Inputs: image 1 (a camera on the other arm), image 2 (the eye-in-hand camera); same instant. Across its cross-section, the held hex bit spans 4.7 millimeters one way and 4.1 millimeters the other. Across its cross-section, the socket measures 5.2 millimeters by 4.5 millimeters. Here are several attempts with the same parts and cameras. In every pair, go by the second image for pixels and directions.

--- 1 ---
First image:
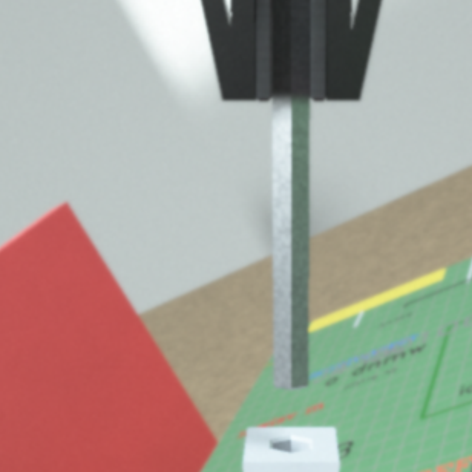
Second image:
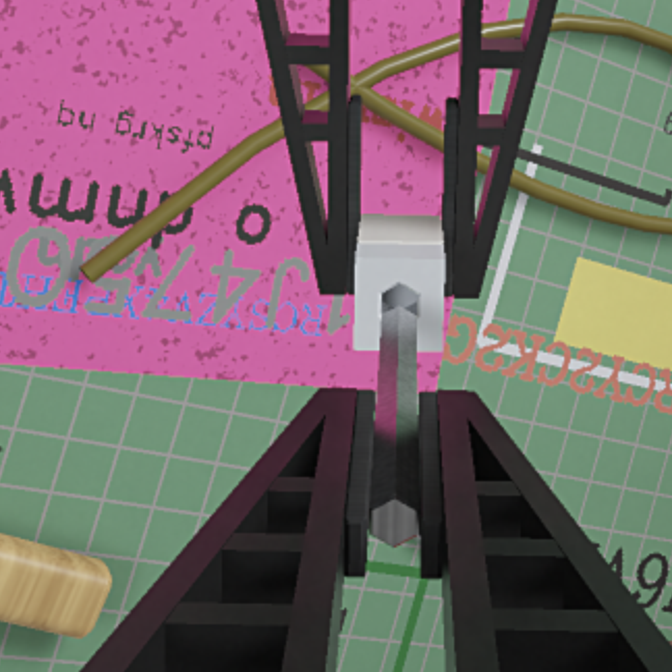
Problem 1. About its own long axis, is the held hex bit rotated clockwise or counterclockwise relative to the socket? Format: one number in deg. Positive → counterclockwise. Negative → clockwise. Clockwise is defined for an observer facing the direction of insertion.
0

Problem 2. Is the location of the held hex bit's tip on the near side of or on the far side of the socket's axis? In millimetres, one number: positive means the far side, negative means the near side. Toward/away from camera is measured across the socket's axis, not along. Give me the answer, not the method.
0.0
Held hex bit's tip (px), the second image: (398, 324)

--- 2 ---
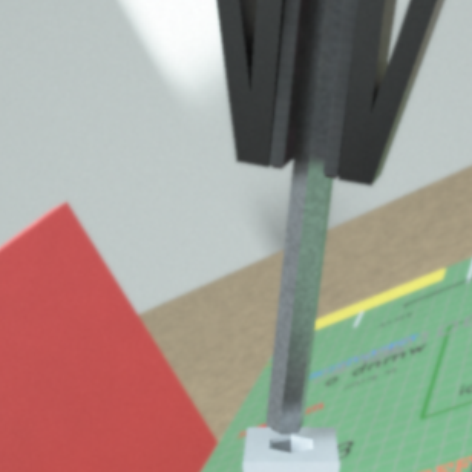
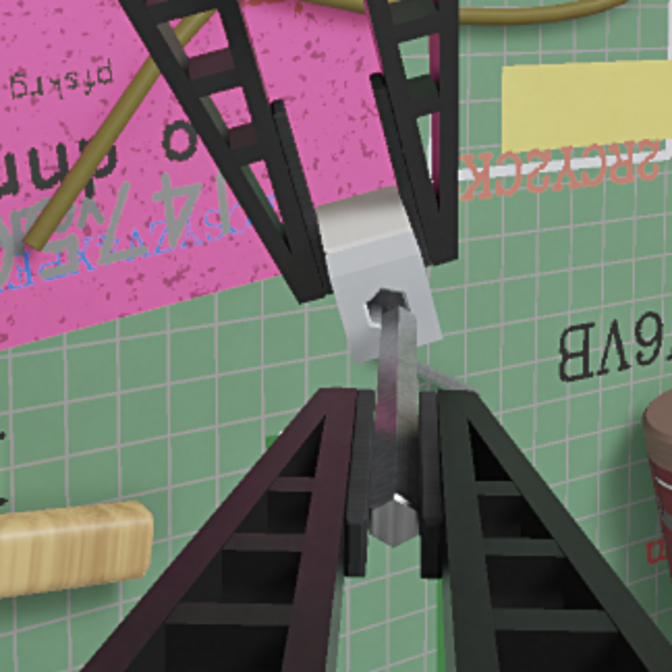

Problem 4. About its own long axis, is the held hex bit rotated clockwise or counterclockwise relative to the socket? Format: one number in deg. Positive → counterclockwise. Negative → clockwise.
-15

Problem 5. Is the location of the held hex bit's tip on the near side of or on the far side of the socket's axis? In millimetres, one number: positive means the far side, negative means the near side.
+1.4
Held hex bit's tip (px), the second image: (398, 324)

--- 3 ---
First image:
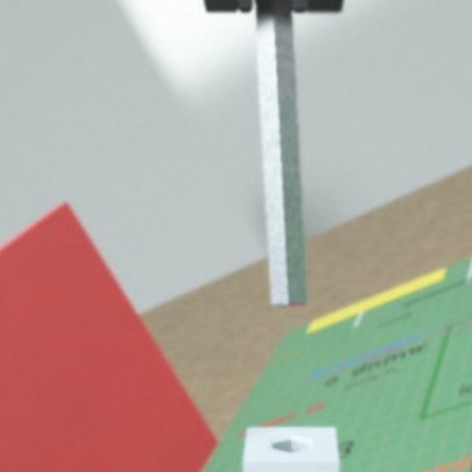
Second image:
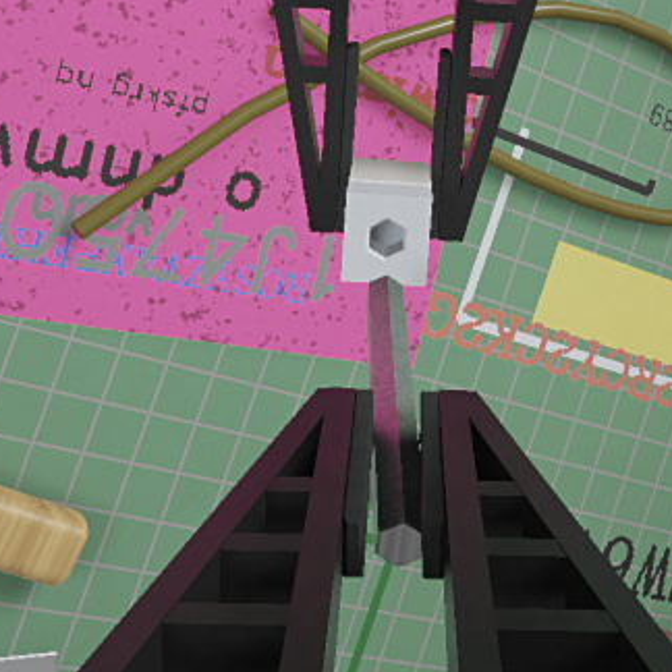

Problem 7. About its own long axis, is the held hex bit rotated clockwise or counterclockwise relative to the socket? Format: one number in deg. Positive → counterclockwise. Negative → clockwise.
-3

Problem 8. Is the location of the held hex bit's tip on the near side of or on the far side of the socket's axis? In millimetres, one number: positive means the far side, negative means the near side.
+1.9
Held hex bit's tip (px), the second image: (384, 291)

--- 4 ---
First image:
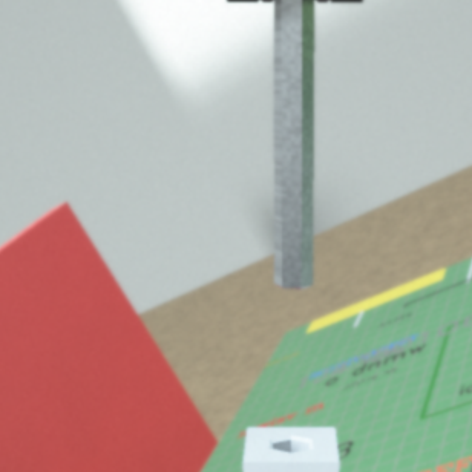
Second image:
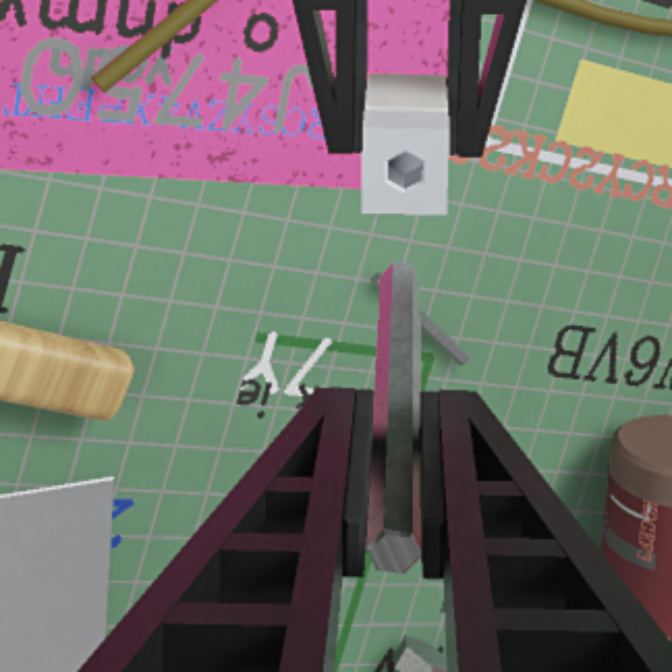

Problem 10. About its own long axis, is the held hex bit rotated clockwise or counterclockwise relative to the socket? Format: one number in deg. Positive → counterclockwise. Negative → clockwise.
+22

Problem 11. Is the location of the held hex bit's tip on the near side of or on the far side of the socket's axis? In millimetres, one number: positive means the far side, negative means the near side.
+6.1
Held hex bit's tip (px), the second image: (400, 278)

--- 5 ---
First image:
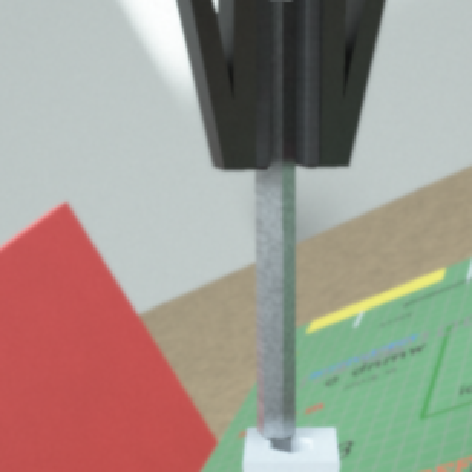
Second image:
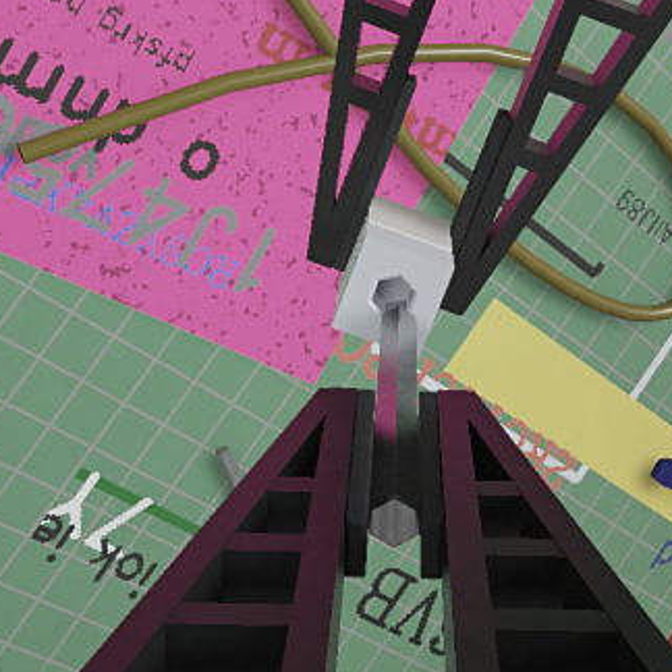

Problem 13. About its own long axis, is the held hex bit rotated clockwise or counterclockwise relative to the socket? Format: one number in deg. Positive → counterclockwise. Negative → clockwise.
+19

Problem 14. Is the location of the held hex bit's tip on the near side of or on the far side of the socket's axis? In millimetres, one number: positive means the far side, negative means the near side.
+3.2
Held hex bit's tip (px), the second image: (398, 324)

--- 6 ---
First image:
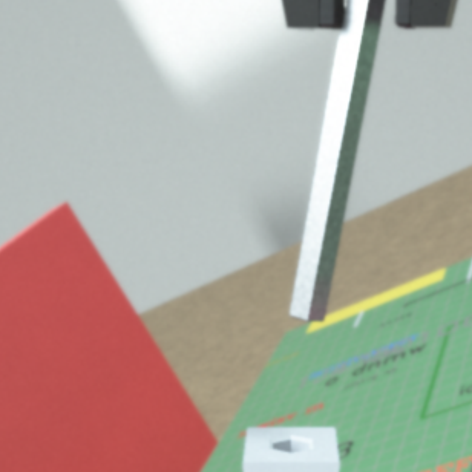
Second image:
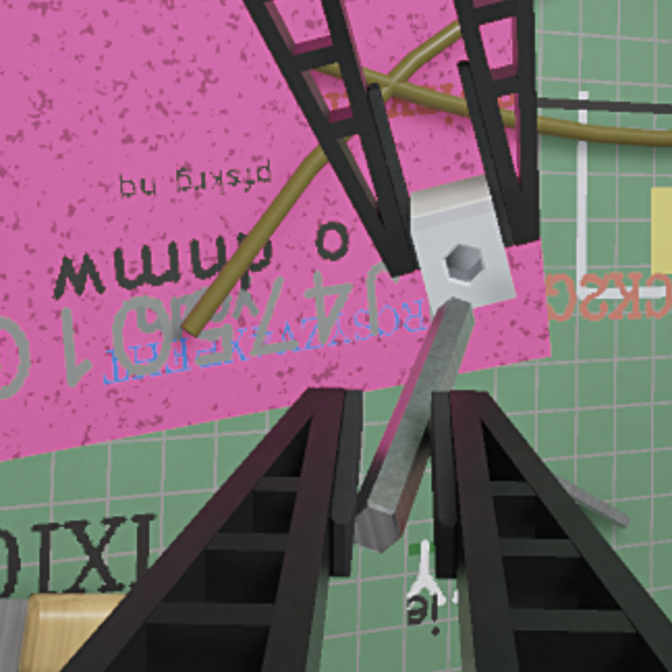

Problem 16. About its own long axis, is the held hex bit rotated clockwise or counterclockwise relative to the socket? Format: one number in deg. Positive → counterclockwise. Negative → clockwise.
-1

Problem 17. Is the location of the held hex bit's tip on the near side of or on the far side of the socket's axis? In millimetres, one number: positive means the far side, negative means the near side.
+1.4
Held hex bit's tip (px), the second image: (456, 314)
